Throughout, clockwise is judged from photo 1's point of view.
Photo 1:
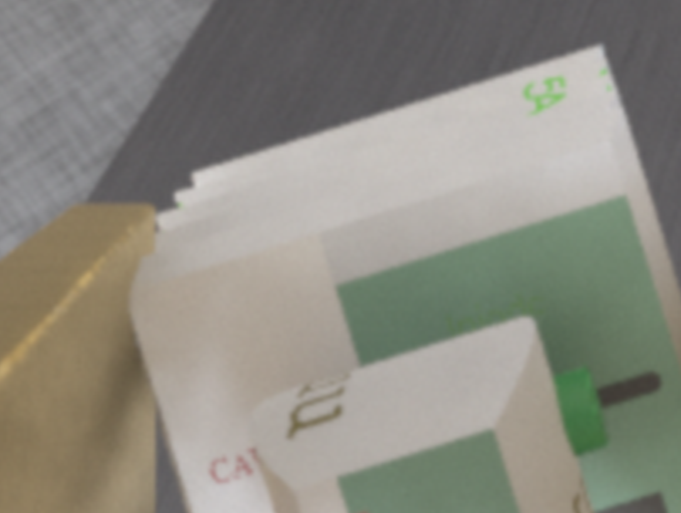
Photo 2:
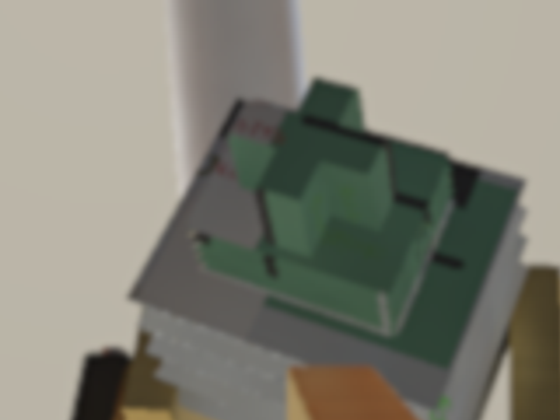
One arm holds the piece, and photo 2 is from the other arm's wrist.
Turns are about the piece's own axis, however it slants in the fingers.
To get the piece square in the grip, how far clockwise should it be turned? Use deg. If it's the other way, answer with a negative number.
17

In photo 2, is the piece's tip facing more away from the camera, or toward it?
toward

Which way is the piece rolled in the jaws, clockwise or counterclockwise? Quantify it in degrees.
counterclockwise, 17°
